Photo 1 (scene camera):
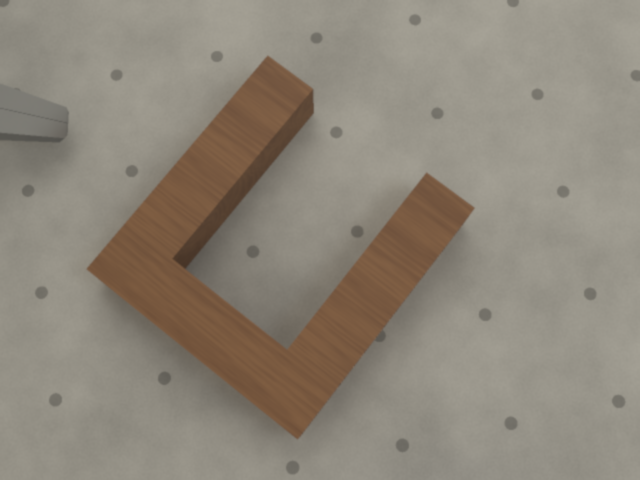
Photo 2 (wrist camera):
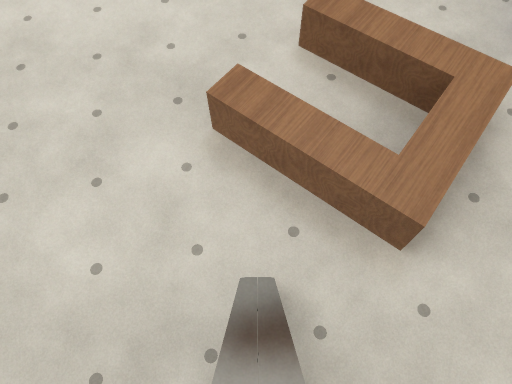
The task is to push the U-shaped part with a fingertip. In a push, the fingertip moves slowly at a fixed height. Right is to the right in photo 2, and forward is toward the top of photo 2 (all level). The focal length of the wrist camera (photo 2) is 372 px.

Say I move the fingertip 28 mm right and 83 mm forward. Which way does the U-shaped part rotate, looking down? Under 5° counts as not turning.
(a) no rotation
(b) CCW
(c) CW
c
